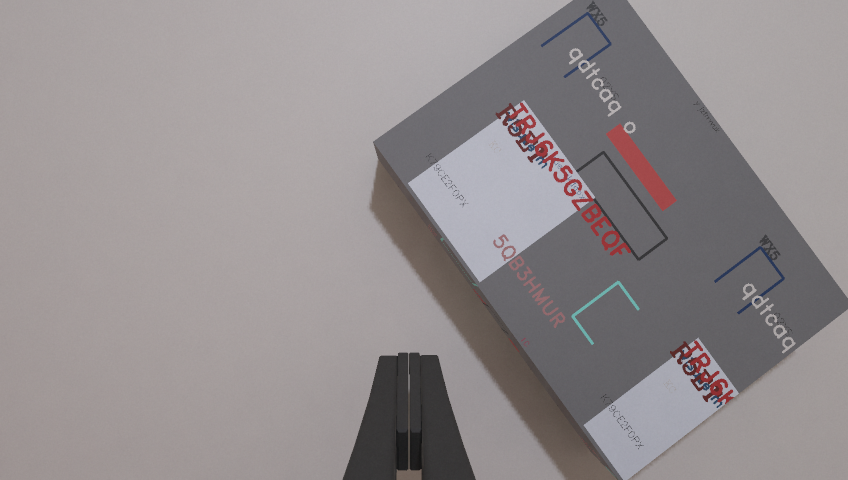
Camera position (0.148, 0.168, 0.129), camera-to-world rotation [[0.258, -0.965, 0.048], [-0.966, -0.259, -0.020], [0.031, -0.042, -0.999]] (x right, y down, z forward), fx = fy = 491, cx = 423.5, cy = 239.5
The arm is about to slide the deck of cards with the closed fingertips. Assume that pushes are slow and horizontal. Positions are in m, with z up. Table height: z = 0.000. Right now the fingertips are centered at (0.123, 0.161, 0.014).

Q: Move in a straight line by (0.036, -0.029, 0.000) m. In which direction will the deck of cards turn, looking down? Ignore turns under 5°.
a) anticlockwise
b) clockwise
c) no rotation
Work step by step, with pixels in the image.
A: The push goes from (408, 371) to (567, 252).
In the image, it goes mostly right.
The center of mass is at (598, 227). Projected to the push's height, it's at (605, 225).
The push's line passes through the center of mass.
Pushing right, through the center of mass, slides it with almost no turn.
Answer: c
